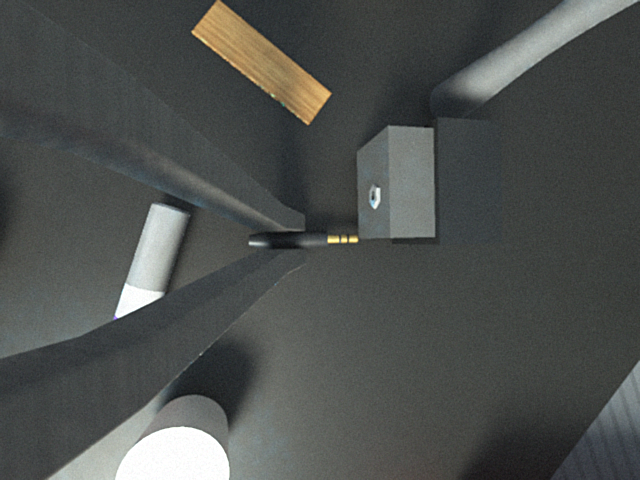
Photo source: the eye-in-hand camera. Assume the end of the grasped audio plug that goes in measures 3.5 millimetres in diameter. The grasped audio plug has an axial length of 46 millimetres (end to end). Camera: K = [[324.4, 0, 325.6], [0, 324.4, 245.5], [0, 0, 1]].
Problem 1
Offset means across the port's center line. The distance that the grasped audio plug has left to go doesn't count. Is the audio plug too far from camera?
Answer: Yes
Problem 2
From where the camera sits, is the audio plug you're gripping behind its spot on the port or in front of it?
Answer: Behind
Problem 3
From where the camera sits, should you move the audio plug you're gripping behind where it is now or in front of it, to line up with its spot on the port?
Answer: In front
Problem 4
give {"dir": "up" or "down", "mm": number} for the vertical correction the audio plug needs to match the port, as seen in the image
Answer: {"dir": "up", "mm": 17.3}
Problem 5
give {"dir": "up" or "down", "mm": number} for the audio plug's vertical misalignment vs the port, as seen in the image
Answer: {"dir": "down", "mm": 17.3}
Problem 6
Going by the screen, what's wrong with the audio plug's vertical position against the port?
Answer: It's low
